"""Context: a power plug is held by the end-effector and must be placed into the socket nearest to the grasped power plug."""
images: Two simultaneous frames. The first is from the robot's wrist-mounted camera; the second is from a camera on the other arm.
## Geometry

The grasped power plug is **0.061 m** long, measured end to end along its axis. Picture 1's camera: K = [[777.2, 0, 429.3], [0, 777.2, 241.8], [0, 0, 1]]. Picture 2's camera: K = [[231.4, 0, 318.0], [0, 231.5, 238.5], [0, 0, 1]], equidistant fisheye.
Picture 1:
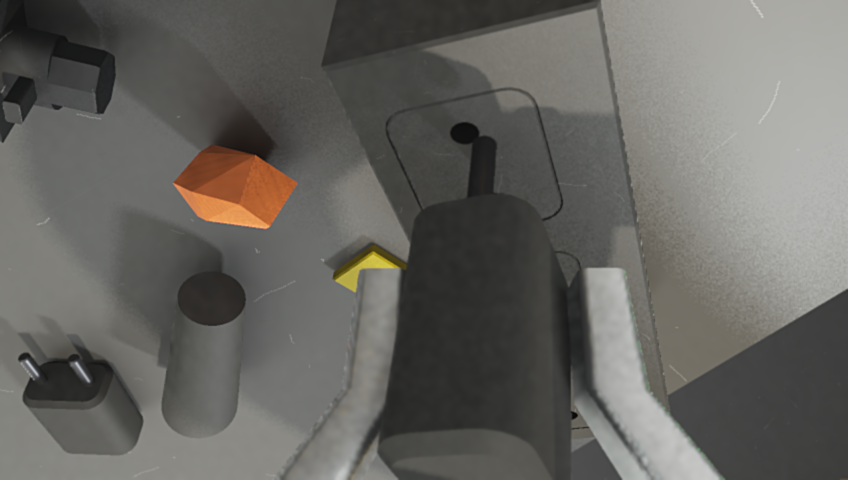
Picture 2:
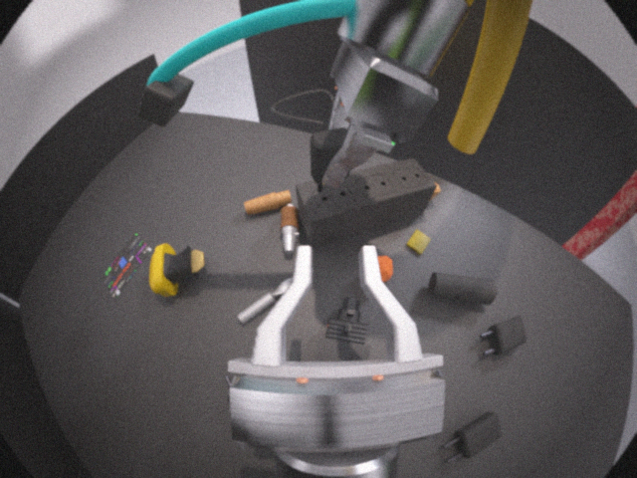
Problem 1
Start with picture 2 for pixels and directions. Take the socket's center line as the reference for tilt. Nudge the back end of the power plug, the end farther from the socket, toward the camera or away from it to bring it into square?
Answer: Away from it
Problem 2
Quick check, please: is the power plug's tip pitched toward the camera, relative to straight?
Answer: No
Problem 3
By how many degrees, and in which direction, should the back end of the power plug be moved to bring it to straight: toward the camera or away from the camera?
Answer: 3°, away from the camera
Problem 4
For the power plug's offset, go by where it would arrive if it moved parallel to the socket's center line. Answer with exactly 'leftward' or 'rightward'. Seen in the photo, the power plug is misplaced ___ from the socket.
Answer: leftward
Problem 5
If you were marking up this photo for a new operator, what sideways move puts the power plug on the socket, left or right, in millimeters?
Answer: Right, 4.7 mm
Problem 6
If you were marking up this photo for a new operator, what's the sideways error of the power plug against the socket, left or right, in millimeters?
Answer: Left, 4.7 mm
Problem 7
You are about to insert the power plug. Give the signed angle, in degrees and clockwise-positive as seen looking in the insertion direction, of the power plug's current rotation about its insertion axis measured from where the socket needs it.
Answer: -3°
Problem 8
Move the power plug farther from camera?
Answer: No
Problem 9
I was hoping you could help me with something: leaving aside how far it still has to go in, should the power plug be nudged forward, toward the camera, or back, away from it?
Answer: forward
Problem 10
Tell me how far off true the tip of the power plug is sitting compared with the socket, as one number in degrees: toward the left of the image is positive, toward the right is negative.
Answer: 2°
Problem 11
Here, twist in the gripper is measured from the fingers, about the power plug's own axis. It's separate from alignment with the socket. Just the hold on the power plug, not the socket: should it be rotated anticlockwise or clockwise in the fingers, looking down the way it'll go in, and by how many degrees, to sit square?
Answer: Clockwise, 21°
